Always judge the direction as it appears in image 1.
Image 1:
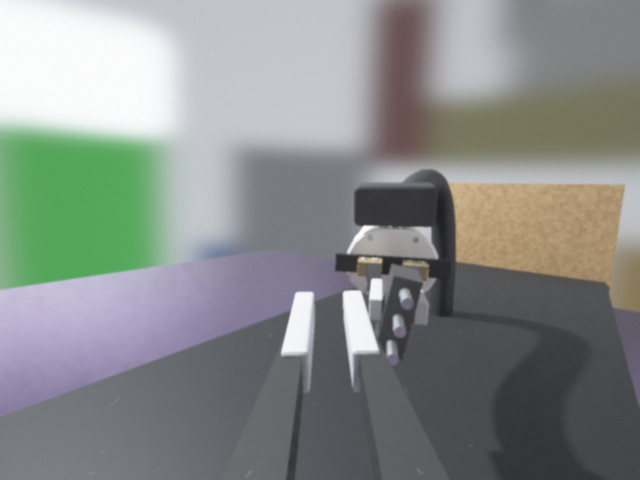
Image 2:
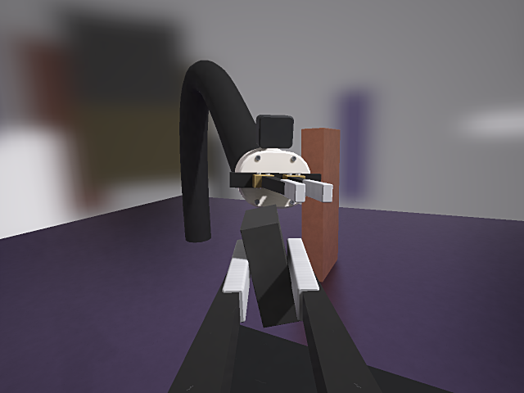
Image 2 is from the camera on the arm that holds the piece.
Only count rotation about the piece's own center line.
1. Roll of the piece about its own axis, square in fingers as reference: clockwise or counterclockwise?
clockwise
